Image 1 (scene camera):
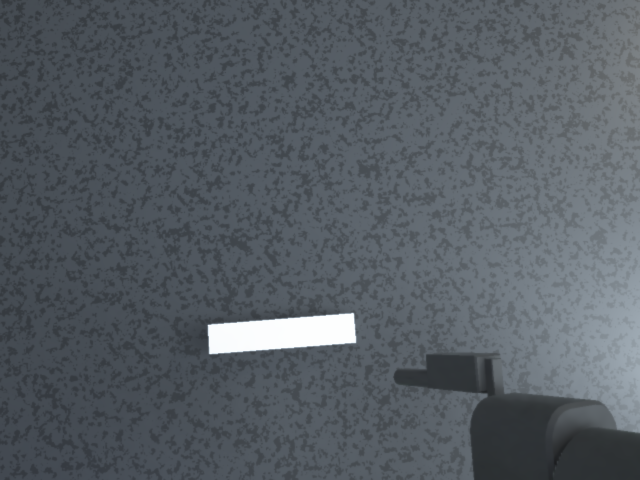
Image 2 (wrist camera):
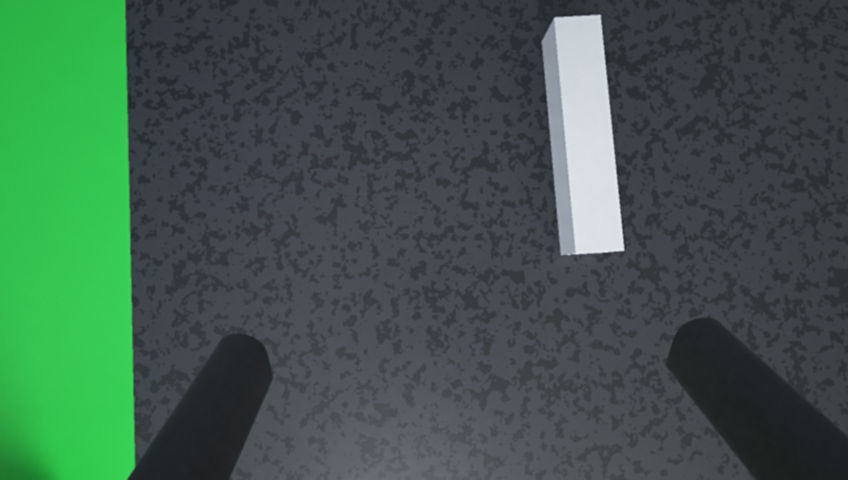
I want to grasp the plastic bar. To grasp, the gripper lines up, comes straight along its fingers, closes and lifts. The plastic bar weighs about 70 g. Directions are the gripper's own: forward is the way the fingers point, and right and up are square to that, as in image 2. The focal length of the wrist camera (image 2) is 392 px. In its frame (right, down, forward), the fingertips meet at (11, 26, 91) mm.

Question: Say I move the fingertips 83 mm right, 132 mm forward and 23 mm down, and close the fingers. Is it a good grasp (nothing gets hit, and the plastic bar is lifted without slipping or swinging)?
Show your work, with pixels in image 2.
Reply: Open fingertips: (506, 217) and (667, 212)
Their height above the table: 14 mm
Way in: clear.
The fingers overlap it by 15 mm from their tips.
Width at the pads: 25 mm
Once gripped, the pads press on it head-on.
Weight: about 70 g
Center of mass: (580, 138)
The pads can hold that.
Answer: Yes.

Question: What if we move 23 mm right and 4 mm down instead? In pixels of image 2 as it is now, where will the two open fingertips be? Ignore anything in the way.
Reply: (373, 367) and (757, 353)
